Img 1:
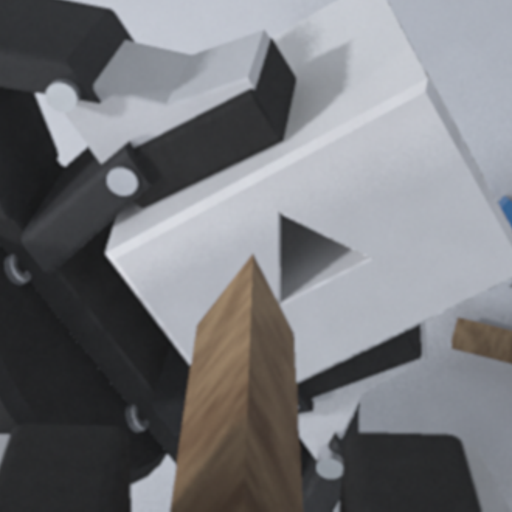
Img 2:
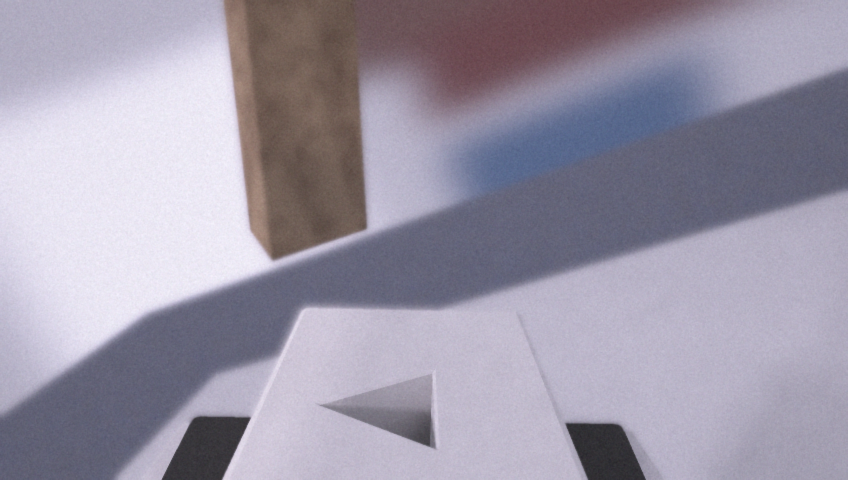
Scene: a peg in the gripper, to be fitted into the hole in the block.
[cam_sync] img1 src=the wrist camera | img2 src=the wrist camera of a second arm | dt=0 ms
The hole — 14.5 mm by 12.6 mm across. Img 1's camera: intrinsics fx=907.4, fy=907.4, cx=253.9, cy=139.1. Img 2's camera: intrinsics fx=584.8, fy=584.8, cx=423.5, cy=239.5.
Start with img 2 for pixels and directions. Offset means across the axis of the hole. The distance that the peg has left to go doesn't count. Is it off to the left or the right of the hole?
left
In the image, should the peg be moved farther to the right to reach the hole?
Yes
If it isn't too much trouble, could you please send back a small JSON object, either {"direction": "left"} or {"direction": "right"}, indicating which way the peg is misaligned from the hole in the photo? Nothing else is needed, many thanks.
{"direction": "left"}
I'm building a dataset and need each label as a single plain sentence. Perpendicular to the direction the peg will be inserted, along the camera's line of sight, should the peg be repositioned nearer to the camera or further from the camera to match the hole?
It should be repositioned further from the camera.
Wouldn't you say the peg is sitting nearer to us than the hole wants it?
Yes
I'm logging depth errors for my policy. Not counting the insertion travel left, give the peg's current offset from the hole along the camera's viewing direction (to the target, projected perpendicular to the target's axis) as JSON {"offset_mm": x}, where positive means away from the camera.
{"offset_mm": -3}
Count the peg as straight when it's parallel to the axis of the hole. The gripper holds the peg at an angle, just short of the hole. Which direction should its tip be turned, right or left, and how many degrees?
Left, 3.2 degrees
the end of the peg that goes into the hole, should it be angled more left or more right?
left
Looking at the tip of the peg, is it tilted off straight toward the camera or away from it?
Toward
